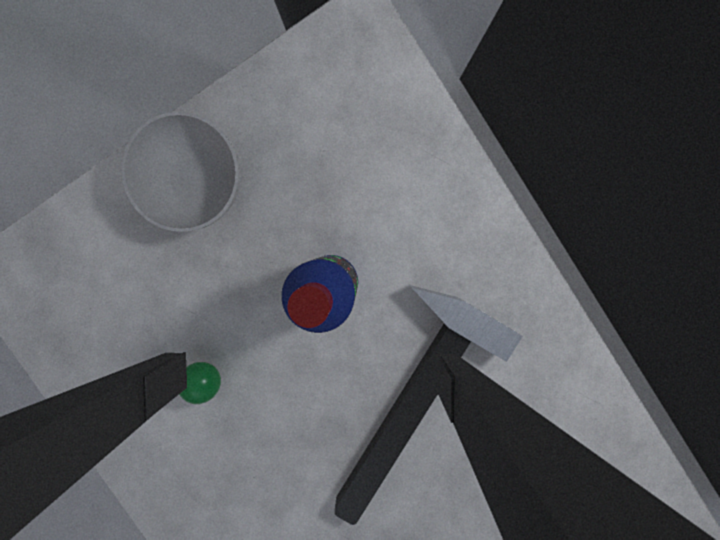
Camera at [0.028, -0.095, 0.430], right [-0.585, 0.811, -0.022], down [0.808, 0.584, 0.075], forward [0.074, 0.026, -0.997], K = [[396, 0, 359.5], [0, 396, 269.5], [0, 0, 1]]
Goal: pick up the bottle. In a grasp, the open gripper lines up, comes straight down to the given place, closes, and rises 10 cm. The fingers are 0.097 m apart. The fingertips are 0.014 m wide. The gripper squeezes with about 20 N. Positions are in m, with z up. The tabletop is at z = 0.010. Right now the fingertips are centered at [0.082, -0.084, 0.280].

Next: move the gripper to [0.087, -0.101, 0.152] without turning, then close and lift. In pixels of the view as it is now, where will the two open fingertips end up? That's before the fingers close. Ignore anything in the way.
[244, 302] and [380, 302]

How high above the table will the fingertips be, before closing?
0.142 m

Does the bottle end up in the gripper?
Yes.
